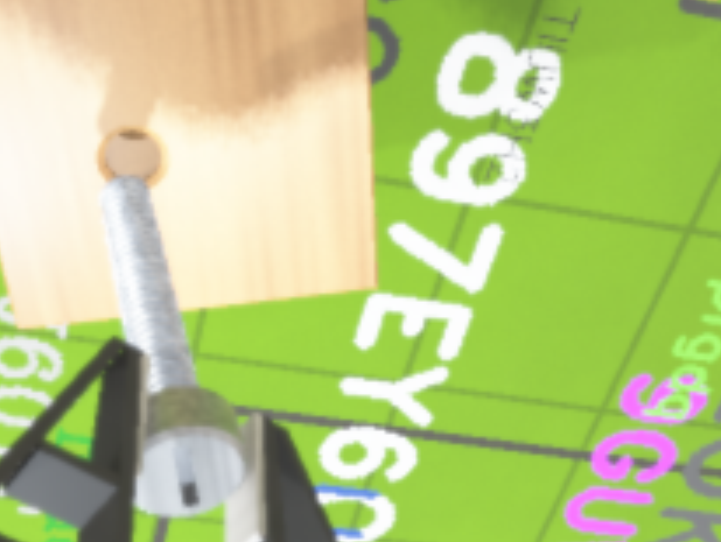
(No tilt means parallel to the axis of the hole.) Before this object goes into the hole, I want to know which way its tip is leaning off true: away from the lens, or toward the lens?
Toward the lens
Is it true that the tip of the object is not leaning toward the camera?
No
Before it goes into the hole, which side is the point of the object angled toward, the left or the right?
It's angled toward the left.
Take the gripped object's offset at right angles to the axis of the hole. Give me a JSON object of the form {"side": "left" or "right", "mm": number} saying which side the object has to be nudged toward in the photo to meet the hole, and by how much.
{"side": "right", "mm": 0.8}
